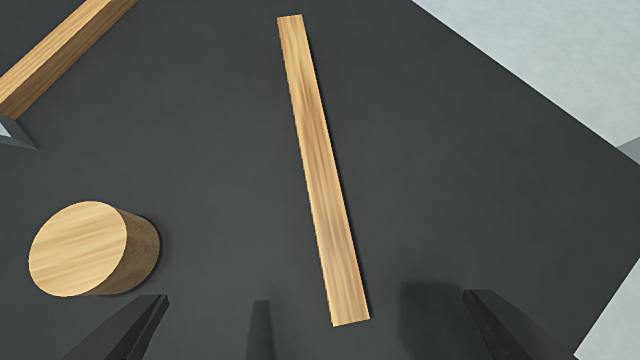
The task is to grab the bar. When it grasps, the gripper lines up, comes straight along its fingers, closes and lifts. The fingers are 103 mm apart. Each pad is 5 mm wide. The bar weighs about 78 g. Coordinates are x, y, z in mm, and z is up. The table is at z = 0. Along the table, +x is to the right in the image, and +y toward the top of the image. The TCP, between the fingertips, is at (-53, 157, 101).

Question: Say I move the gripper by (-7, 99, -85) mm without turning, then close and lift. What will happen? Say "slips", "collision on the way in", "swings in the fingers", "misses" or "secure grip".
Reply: secure grip

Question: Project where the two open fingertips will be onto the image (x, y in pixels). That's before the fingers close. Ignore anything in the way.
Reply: (238, 149) and (375, 148)

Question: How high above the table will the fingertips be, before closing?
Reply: 16 mm

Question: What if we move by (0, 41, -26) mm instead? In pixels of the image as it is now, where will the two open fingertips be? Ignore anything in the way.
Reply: (210, 203) and (422, 201)

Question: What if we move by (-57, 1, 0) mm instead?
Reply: (3, 295) and (300, 290)

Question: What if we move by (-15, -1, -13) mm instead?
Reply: (146, 300) and (409, 296)
